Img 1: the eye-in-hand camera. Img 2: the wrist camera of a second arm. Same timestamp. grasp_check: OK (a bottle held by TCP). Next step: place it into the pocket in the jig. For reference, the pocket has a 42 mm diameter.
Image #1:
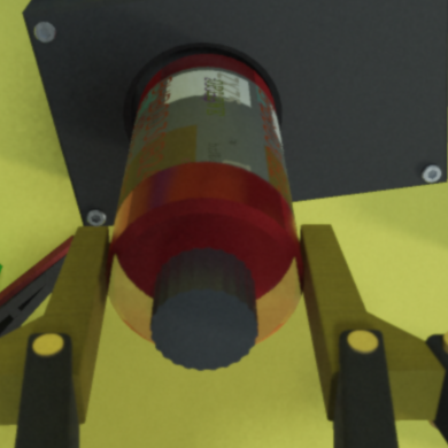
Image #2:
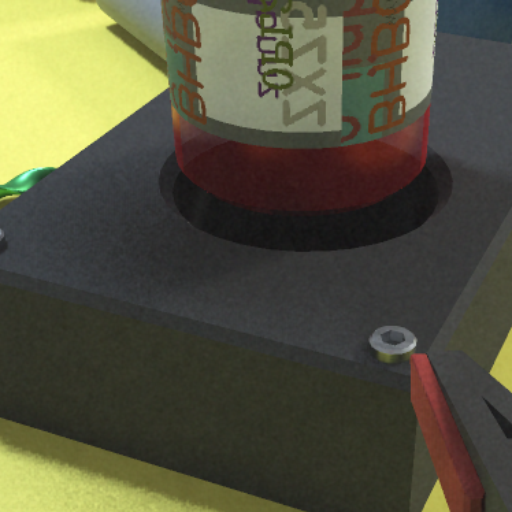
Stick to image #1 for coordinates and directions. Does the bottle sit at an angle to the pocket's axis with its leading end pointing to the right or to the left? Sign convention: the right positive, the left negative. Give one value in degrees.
1
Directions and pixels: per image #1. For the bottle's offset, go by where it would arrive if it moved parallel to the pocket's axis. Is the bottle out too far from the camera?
No
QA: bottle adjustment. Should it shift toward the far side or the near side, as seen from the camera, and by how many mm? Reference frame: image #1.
Far side, 2 mm
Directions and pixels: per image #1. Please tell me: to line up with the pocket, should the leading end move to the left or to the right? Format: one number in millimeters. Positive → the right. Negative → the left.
-1
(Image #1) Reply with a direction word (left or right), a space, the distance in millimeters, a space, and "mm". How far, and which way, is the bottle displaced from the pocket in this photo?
right 1 mm
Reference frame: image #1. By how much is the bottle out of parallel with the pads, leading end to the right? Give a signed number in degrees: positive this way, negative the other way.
1
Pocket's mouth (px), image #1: [202, 118]
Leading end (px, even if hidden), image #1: [206, 115]
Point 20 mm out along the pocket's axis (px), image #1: [202, 151]
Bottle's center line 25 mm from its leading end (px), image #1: [206, 158]
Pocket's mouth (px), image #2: [306, 175]
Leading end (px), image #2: [302, 160]
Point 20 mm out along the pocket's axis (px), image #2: [306, 49]
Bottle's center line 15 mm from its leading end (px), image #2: [301, 67]
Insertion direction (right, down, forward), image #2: [-0.03, 0.77, 0.63]
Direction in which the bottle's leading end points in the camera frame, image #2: [-0.02, 0.77, 0.64]
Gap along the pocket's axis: 2 mm
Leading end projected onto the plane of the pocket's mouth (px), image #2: [302, 170]
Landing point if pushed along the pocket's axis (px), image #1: [206, 113]
